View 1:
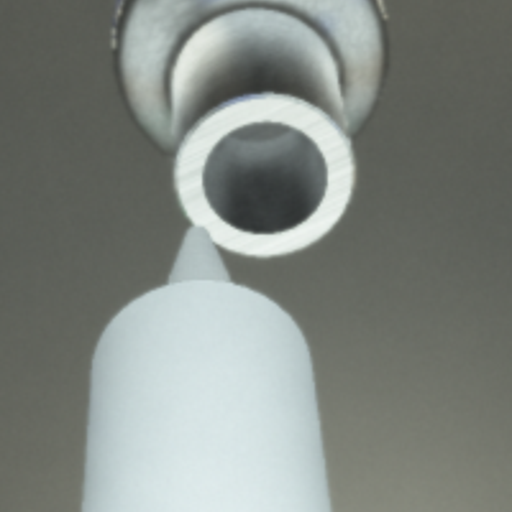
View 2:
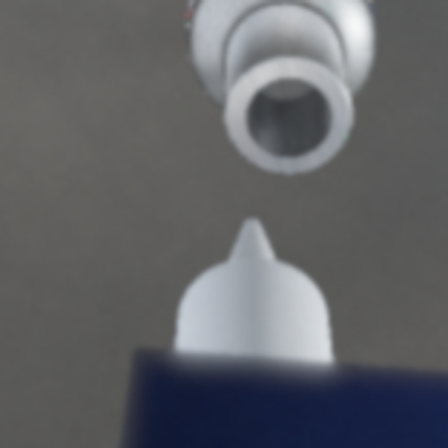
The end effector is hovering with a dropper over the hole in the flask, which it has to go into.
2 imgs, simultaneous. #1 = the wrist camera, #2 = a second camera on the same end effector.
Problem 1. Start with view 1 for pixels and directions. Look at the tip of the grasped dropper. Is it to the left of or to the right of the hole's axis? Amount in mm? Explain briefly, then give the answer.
Tip at x=197, y=235, hole at x=265, y=179
Gap along the axis ≈ 21.6 mm
Pushed straight in, it lands at x=194, y=137
Its miss has a component of 67.8 px to the left
Scale that way ≈ 9.73 px/mm
Offset = 67.8 / 9.73 = 7.0 mm
=> left, 7.0 mm
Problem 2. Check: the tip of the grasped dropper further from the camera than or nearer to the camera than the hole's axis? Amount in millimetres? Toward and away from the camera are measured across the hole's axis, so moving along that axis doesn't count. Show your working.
View 1: tip at x=197, y=235, hole at x=265, y=179
View 2: tip at x=251, y=225, hole at x=289, y=118
Let g be the gap along the axis, d the offset away from view 1's camera, and s the offset to the right in view 1
s ≈ -7.0 mm
In view 1 it looks 4.5 mm out along the axis: 0.44 g + 0.9 d + 0.04 s = 4.5
In view 2 it looks -6.3 mm across the axis (right is positive): 0.99 d + 0.15 s = -6.3
Solving: g = 21.7 mm, d = -5.3 mm
=> nearer, 5.3 mm
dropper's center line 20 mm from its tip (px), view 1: x=201, y=347
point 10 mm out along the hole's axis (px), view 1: x=270, y=223
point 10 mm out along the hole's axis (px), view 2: x=291, y=146
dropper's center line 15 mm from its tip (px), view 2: x=252, y=282
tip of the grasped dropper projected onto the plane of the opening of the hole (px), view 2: x=250, y=158
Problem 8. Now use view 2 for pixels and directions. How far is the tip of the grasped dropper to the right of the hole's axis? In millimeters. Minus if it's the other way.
-6.0
